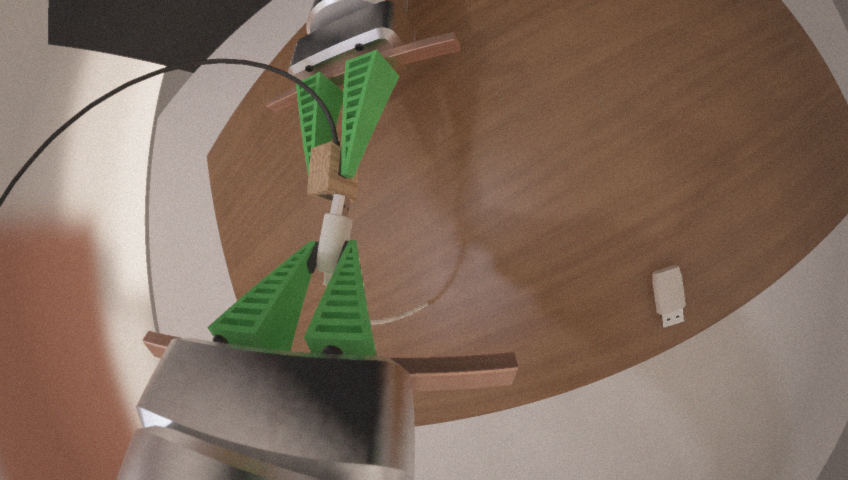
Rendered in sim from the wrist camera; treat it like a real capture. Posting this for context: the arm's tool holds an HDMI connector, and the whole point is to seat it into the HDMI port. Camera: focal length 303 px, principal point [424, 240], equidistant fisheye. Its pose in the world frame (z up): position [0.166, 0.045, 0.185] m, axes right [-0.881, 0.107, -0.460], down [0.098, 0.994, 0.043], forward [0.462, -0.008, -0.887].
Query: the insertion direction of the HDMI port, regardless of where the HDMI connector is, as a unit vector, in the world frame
[0.00, -0.98, -0.18]

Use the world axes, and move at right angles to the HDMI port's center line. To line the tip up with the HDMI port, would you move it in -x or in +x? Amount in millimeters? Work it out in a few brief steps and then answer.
Move right ≈ -5.0 mm, along [-0.71, 0.12, -0.69]
Move away from the camera ≈ 8.5 mm, along [0.70, 0.13, -0.70]
x: -5.0 × -0.71 + 8.5 × 0.7 = 9.5 mm
=> 9.5 mm +x

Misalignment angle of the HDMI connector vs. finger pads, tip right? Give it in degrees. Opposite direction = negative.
11

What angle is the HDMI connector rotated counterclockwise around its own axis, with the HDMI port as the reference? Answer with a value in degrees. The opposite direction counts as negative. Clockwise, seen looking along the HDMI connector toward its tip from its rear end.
-23

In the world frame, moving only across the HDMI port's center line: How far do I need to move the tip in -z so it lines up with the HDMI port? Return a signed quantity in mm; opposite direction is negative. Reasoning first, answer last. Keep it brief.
Move right ≈ -5.0 mm, along [-0.71, 0.12, -0.69]
Move away from the camera ≈ 8.5 mm, along [0.70, 0.13, -0.70]
z: -5.0 × -0.69 + 8.5 × -0.7 = -2.5 mm
=> 2.5

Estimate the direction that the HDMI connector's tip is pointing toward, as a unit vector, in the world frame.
[-0.20, -0.96, -0.19]

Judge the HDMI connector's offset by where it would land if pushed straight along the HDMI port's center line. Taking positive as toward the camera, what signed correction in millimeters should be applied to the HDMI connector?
-8.5 mm

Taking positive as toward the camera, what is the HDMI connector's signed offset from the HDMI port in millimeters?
+8.5 mm

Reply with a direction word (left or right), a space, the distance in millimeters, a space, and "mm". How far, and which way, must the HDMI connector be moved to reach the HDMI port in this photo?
left 5.0 mm

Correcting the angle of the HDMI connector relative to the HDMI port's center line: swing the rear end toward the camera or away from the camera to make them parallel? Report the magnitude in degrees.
7 deg toward

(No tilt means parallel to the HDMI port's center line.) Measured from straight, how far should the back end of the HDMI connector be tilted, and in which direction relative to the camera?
7°, toward the camera
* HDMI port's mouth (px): [332, 198]
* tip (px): [343, 197]
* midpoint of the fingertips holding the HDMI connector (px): [333, 245]
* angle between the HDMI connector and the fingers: 53 deg
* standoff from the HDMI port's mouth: 2.0 mm
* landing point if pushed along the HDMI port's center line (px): [343, 193]
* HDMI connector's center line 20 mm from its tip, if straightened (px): [341, 242]
